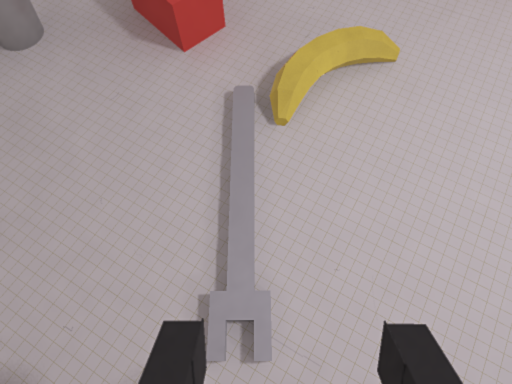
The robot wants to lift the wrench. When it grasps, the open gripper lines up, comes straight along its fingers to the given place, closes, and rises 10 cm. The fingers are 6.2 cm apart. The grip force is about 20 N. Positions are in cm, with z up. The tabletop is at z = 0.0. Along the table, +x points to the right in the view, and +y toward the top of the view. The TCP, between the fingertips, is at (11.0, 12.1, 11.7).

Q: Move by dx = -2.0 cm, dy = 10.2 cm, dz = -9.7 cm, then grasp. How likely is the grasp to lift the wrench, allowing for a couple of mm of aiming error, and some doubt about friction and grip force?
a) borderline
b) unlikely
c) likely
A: b

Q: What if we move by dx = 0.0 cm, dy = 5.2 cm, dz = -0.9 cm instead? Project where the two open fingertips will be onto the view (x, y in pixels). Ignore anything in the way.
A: (215, 216) and (355, 217)

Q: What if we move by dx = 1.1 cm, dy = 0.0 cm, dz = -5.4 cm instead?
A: (244, 348) and (370, 350)
